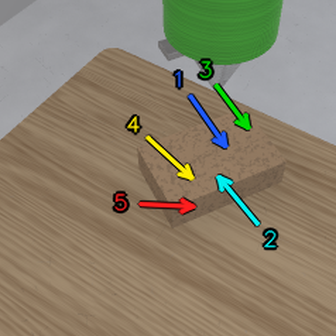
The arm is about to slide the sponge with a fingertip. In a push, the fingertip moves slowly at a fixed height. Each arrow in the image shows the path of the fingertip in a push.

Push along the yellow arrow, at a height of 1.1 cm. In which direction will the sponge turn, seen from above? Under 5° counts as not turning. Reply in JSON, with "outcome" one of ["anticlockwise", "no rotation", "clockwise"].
{"outcome": "anticlockwise"}
